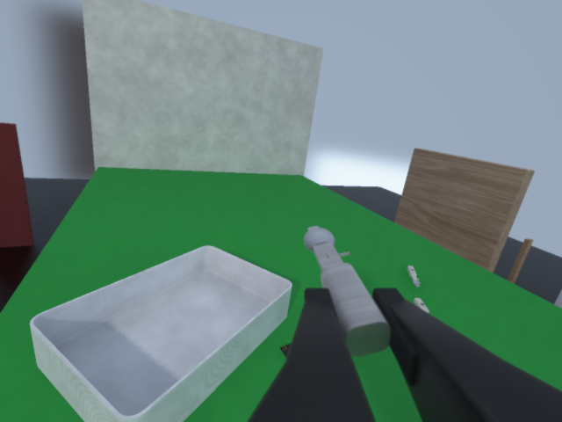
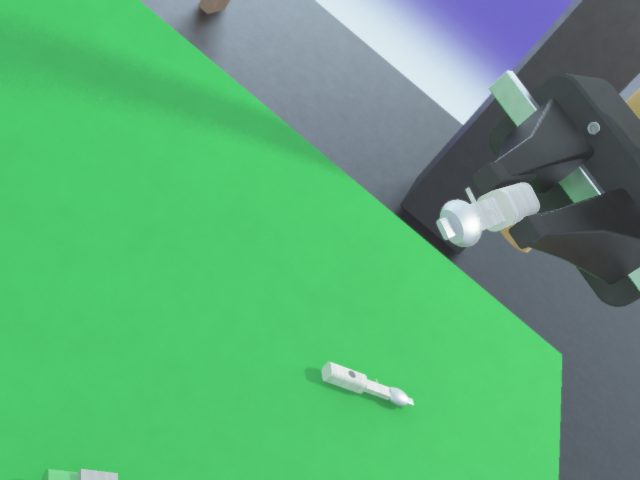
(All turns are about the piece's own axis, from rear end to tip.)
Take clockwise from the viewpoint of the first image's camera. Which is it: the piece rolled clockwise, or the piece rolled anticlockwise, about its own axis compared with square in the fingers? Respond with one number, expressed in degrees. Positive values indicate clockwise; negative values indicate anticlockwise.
-11

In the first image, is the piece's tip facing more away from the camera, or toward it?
Away
